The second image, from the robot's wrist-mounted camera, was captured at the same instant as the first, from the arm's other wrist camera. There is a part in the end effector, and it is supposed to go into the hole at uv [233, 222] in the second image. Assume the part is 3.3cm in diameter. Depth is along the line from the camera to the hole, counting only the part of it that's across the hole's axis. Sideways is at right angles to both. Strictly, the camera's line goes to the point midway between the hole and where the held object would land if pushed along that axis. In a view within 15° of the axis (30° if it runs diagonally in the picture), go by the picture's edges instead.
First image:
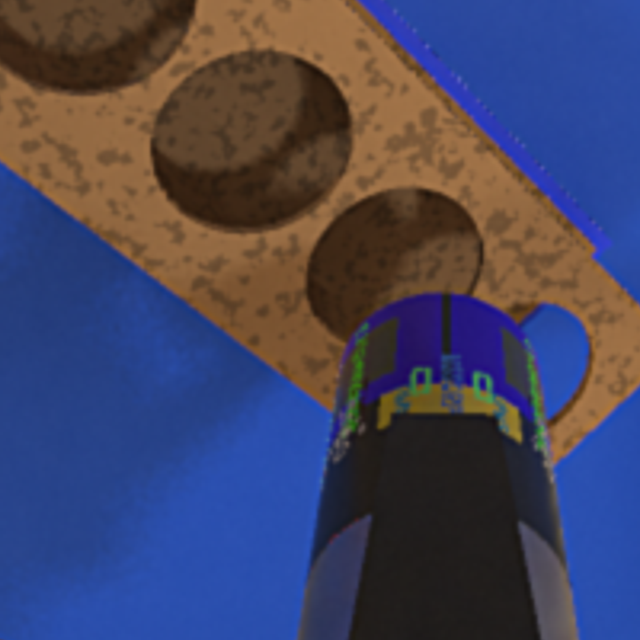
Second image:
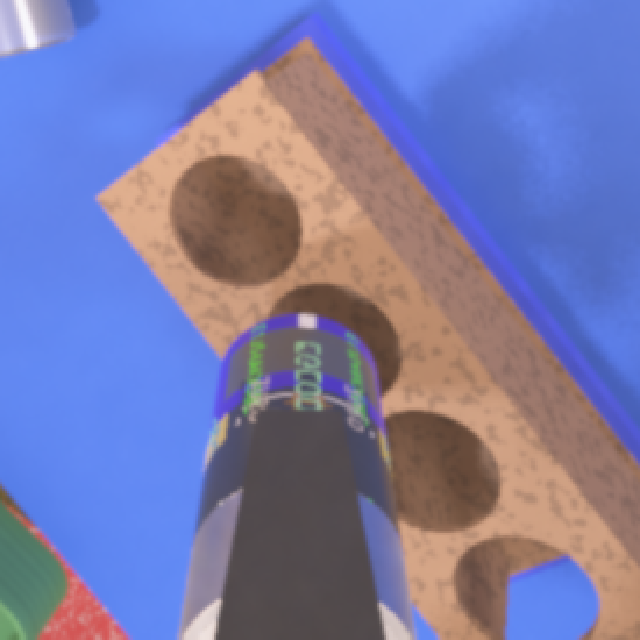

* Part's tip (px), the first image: (439, 378)
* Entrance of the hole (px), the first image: (515, 375)
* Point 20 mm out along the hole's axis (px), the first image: (555, 445)
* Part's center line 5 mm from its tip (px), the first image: (439, 399)
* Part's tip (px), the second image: (297, 382)
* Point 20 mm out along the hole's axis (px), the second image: (198, 260)
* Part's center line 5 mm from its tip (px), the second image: (297, 398)
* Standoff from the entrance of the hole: 23.4 mm
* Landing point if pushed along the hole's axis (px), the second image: (327, 323)
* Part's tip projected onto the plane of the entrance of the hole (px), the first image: (402, 298)

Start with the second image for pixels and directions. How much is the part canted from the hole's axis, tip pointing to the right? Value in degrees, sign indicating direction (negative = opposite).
-16

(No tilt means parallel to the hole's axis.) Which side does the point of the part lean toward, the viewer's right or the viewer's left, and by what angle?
The viewer's left, 16°

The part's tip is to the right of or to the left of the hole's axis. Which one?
Right

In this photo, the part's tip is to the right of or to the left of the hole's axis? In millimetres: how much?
Right, 31.4 mm

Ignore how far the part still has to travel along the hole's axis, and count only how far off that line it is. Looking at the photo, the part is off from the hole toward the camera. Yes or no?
No

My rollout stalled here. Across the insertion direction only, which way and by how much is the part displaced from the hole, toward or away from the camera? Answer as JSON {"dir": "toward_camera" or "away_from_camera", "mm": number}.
{"dir": "away_from_camera", "mm": 7.7}

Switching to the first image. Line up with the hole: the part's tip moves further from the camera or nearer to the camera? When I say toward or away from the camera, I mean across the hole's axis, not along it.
Further
